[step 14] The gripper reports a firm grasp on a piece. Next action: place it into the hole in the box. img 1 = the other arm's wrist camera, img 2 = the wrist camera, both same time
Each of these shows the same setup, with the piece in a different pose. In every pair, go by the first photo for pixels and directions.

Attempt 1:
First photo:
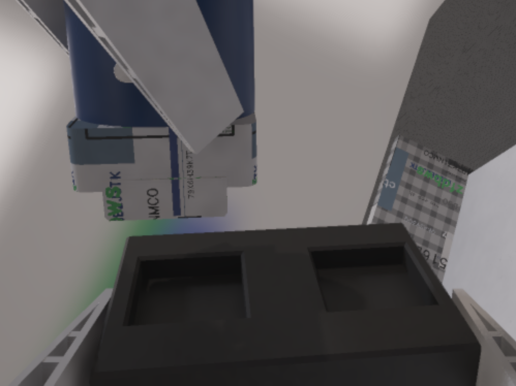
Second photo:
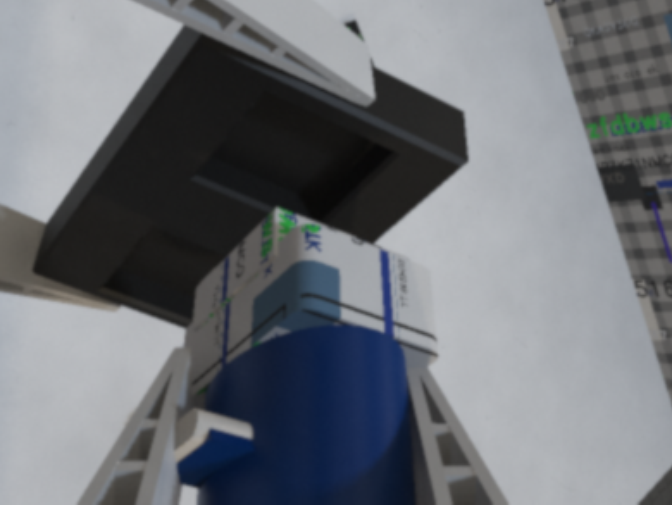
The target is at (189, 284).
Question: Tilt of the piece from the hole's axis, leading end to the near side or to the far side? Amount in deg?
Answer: 3 deg to the near side
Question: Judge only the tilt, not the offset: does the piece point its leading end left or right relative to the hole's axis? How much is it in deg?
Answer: 0 deg
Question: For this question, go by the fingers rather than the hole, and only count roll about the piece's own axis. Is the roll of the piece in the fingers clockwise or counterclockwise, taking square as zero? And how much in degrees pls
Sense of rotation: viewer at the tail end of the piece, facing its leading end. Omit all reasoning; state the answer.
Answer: 32 deg clockwise
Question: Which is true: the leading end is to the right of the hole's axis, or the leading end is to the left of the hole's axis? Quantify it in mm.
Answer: 3.4 mm left
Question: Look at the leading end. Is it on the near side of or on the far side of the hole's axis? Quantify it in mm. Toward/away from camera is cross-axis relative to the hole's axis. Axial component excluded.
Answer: 2.4 mm to the far side
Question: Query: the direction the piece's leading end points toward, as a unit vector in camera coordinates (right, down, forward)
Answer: [-0.01, 0.95, 0.30]

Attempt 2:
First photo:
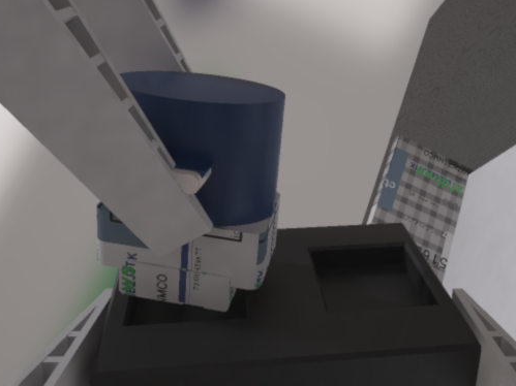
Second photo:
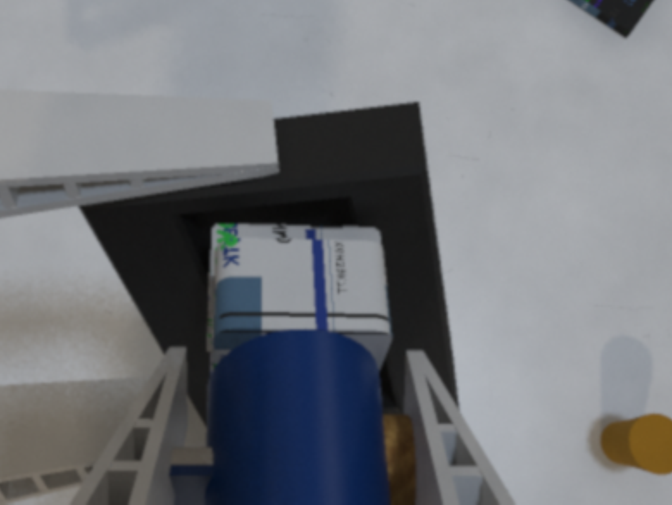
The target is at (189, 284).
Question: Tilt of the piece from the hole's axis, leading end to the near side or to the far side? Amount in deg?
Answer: 1 deg to the near side
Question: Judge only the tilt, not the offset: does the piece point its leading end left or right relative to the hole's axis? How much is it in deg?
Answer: 5 deg left
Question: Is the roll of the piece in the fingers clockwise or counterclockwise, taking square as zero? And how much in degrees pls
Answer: 5 deg clockwise
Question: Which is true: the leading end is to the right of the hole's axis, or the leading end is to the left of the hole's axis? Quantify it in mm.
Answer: 0.3 mm right
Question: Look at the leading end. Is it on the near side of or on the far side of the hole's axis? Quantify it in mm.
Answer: 2.1 mm to the far side
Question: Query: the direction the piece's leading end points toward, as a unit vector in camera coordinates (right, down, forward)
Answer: [-0.09, 0.94, 0.32]

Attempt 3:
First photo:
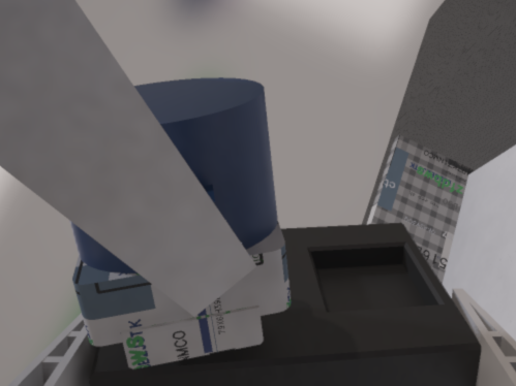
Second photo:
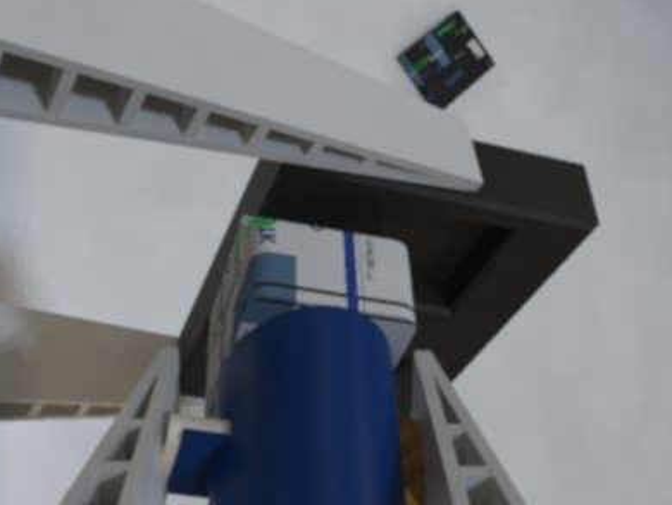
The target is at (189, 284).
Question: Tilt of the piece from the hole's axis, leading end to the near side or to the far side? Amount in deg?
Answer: 1 deg to the far side
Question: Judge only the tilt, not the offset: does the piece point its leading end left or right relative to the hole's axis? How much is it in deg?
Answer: 6 deg right
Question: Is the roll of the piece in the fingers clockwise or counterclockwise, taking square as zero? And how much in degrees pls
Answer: 14 deg clockwise
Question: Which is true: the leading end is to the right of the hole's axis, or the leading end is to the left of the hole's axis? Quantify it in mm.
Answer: 1.2 mm right
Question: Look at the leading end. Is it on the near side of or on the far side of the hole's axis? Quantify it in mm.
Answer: 22.4 mm to the near side
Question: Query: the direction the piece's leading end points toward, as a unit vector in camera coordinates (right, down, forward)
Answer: [0.09, 0.92, 0.38]
